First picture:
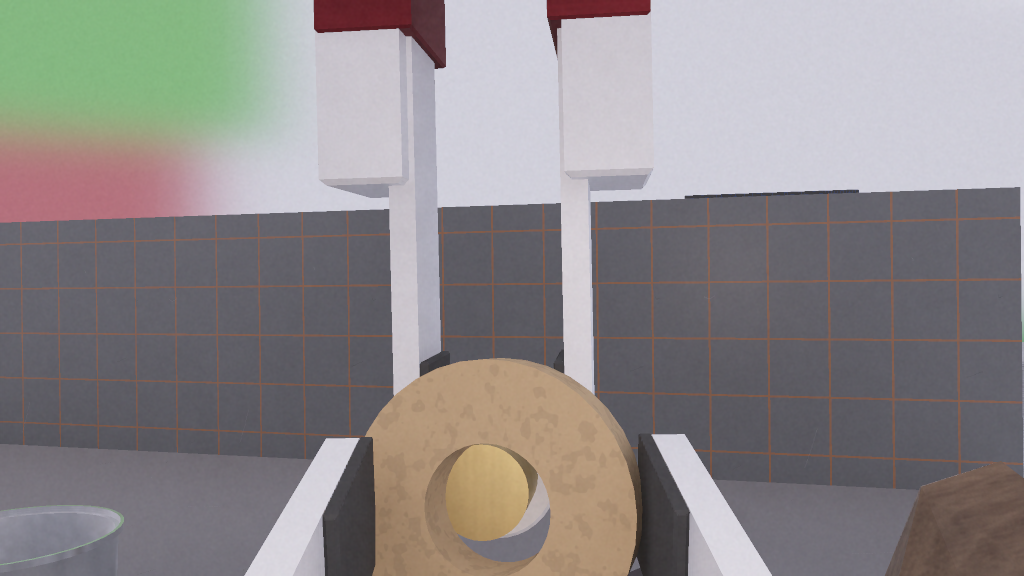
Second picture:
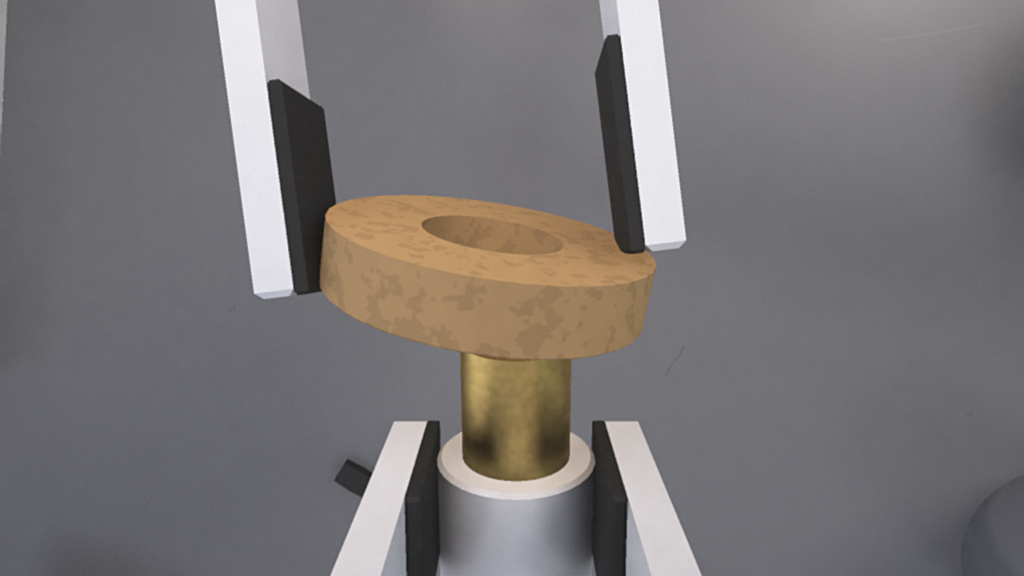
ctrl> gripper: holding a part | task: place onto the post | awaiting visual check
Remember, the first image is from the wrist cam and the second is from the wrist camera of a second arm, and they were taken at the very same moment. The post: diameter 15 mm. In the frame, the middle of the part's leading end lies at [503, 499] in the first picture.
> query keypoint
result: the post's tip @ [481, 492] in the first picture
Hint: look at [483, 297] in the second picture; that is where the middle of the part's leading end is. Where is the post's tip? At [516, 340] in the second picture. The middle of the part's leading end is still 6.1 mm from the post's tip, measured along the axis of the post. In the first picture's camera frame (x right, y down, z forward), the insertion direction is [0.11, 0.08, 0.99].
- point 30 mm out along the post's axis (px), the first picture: [443, 535]
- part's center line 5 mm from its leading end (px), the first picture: [493, 505]
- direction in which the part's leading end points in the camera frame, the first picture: [0.27, 0.07, 0.96]
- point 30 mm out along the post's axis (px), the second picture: [516, 112]
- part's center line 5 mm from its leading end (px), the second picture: [488, 260]
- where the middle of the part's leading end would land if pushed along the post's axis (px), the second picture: [483, 340]
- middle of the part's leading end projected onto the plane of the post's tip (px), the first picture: [508, 491]
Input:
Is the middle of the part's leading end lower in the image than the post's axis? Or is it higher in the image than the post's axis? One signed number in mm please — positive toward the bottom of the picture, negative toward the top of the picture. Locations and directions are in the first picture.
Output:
-0.2
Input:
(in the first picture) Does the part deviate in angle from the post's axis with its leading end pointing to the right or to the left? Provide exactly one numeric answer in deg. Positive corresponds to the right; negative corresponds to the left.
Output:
9
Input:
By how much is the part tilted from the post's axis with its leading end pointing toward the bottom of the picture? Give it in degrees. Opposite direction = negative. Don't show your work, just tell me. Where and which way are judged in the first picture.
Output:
0
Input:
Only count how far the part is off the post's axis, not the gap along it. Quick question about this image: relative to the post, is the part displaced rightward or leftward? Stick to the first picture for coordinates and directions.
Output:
It's displaced rightward.
